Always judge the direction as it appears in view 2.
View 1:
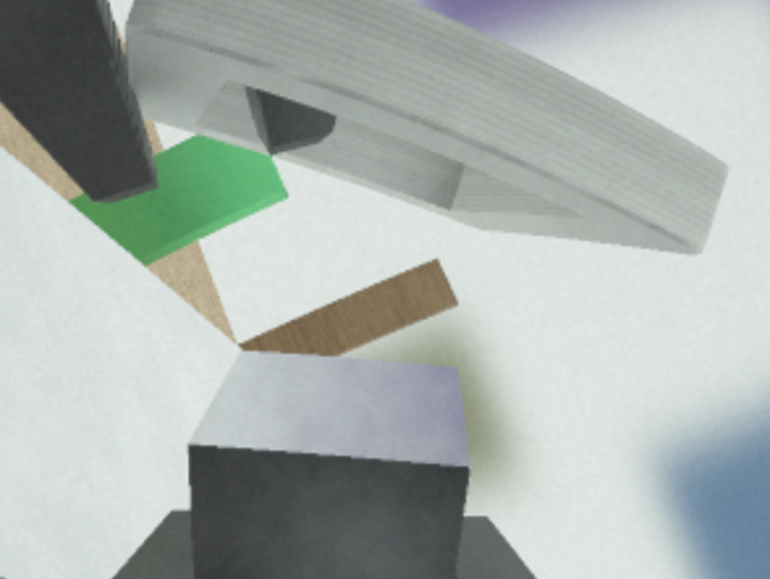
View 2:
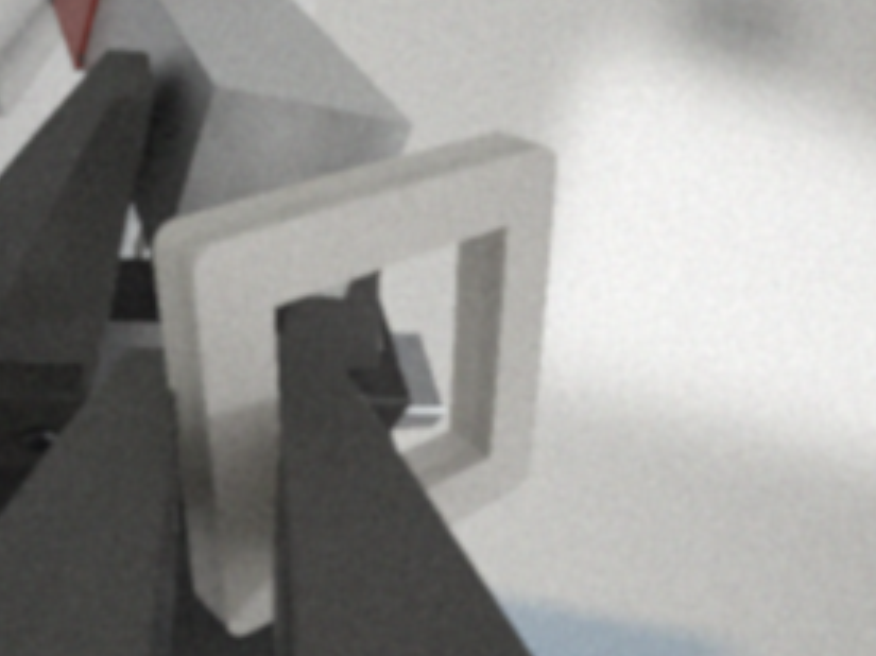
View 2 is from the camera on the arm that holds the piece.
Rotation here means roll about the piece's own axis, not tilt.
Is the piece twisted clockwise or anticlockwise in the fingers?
anticlockwise
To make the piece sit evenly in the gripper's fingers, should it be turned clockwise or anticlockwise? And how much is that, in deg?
clockwise, 7°
